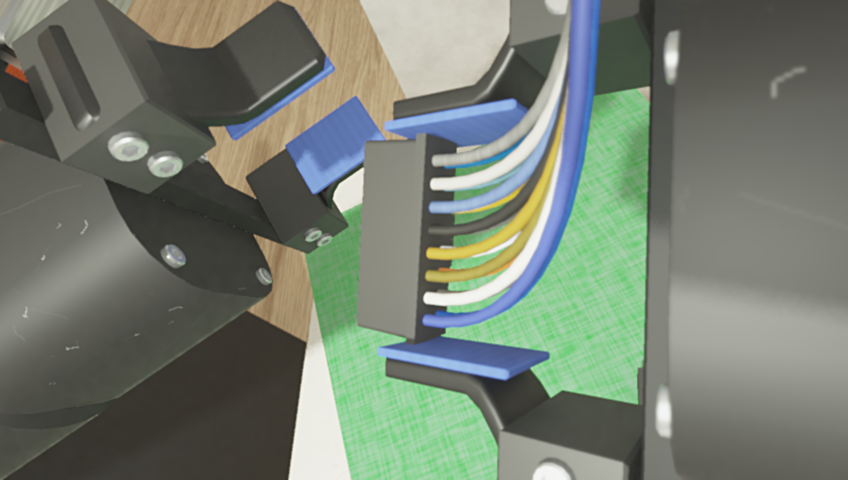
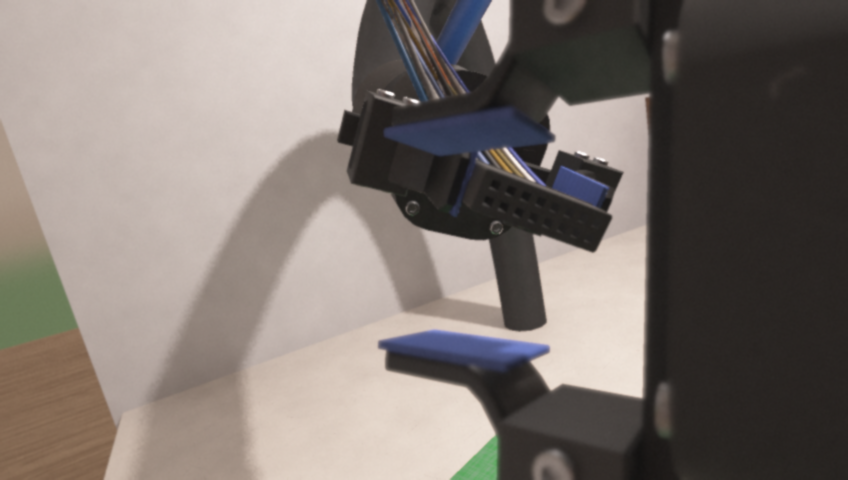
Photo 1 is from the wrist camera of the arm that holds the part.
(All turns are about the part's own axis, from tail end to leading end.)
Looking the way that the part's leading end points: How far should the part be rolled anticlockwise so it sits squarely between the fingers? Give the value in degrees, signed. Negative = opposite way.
-5
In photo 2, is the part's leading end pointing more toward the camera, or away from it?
Toward
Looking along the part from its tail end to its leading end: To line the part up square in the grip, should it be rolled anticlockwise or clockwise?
Clockwise
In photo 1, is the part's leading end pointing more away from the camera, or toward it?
Away
